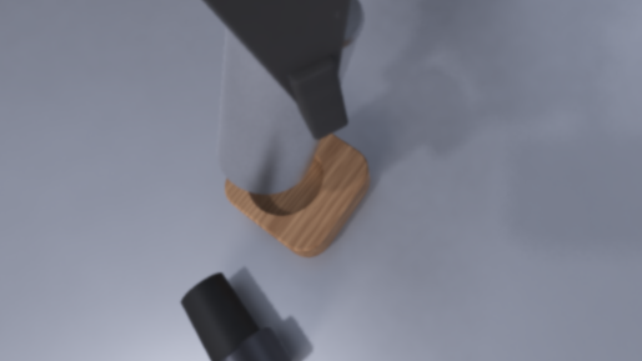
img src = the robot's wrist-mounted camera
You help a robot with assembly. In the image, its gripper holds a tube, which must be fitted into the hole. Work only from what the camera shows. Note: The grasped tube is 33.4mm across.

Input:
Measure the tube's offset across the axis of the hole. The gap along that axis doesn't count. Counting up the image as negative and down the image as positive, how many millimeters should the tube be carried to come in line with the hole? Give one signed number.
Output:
-4.2 mm
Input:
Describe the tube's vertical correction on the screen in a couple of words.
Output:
Move it up
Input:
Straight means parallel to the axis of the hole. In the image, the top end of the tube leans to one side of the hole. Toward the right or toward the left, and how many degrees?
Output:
Toward the right, 18°
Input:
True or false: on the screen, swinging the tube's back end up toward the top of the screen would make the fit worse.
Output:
True
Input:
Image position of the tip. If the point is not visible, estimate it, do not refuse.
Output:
[266, 150]
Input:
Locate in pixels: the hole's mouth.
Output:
[285, 177]
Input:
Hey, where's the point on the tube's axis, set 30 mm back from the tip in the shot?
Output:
[277, 101]
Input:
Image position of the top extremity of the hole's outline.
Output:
[289, 141]
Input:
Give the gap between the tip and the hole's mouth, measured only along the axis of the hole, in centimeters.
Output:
4.44 cm
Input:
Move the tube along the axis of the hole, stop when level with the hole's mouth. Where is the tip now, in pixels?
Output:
[290, 186]
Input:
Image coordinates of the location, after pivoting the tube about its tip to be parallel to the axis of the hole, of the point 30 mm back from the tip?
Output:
[242, 114]
